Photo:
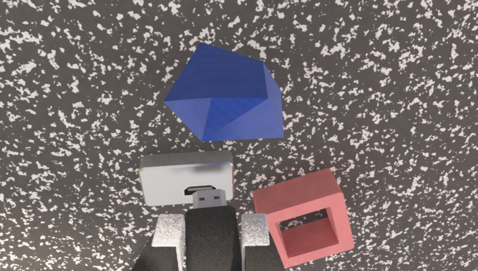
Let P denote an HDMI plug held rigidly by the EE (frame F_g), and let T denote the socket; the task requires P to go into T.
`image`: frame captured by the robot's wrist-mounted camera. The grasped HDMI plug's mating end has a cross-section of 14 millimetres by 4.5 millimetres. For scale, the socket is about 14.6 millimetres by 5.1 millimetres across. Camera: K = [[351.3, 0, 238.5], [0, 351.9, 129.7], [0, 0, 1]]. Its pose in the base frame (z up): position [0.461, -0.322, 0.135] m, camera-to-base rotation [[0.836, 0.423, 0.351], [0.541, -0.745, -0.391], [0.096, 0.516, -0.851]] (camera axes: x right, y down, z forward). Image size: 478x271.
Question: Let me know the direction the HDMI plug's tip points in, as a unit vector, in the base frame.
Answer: [-0.19, 0.25, -0.95]
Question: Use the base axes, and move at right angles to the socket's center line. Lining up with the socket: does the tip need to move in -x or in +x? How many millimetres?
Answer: -x, 0.3 mm
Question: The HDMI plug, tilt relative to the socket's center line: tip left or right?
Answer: left
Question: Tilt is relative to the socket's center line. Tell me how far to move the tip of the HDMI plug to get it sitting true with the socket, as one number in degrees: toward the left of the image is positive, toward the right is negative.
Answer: -2°
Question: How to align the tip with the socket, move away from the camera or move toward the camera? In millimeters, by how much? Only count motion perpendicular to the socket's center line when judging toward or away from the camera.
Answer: away, 5.9 mm
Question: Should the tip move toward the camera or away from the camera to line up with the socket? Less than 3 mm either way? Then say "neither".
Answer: away
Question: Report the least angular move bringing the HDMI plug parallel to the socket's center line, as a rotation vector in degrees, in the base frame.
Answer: [-14, -11, 0]
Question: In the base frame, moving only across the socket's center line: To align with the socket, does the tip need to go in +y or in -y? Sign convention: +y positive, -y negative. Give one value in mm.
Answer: -7.1
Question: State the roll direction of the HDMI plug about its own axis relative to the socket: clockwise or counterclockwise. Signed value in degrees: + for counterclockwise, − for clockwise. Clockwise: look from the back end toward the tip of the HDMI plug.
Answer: 0
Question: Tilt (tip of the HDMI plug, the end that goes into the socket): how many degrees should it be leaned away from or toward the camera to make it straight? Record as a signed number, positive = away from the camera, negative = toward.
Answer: 18°
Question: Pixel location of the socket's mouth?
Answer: x=200, y=190
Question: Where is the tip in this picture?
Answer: x=208, y=192
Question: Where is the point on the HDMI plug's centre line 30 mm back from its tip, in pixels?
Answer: x=214, y=261
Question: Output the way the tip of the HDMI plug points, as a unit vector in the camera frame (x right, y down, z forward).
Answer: [-0.12, -0.76, 0.64]
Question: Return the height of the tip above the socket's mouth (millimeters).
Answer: 8.6 mm
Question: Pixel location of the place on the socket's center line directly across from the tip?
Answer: x=200, y=203
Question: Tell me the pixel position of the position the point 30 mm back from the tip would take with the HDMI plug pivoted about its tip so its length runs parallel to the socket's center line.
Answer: x=210, y=248
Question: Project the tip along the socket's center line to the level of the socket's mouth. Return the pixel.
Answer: x=208, y=179
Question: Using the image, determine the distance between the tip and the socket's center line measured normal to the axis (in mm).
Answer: 7.1 mm
